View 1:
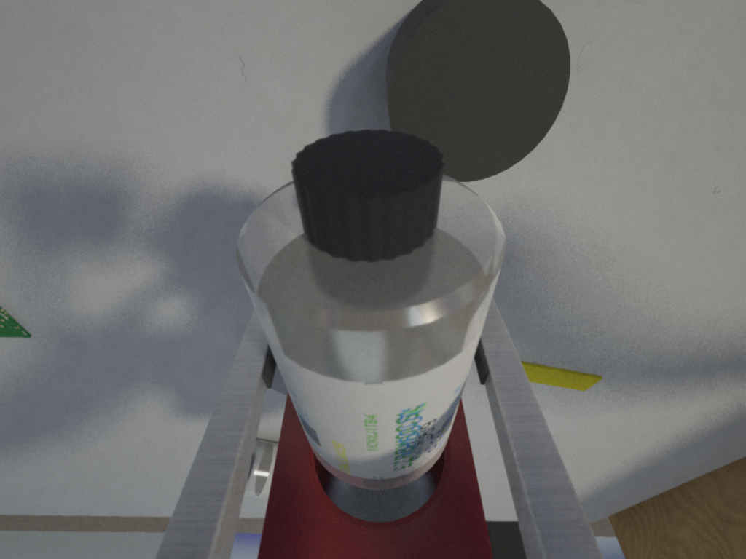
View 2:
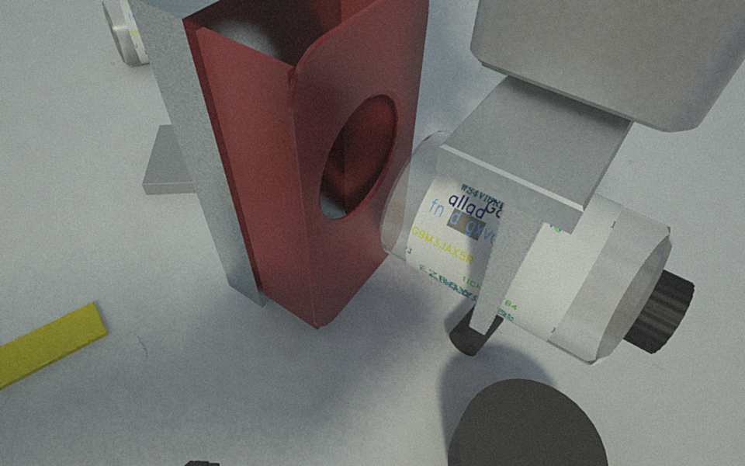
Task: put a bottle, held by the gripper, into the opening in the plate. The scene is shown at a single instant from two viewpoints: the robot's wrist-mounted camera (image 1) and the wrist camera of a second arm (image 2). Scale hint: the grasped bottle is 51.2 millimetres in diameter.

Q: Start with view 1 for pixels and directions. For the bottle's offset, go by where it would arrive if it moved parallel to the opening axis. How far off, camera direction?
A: 2.3 mm too far from the camera.
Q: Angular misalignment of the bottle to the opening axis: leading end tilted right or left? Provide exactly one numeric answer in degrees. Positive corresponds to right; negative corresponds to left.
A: 0
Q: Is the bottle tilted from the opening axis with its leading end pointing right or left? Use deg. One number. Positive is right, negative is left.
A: 0
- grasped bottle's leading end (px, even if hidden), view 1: (377, 410)
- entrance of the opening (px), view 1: (378, 443)
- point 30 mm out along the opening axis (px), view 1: (377, 409)
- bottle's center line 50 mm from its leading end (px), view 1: (374, 323)
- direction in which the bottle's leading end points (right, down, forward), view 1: [0.03, 0.71, 0.70]
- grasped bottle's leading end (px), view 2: (414, 190)
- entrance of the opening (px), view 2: (363, 160)
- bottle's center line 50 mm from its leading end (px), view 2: (538, 252)
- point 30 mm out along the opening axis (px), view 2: (429, 193)
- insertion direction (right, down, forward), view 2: [-0.82, -0.45, 0.34]
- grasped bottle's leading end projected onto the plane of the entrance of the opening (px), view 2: (363, 165)
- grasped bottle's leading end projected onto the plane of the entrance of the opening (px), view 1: (379, 437)
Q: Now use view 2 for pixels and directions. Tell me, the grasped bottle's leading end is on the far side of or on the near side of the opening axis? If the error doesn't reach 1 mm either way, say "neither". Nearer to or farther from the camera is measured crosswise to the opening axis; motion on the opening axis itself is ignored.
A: far side
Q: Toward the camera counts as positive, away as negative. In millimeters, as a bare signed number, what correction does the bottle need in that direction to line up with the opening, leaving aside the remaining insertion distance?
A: 1.7
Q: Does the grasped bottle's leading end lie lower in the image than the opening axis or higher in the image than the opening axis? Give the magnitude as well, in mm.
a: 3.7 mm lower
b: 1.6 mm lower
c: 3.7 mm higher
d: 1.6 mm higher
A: b
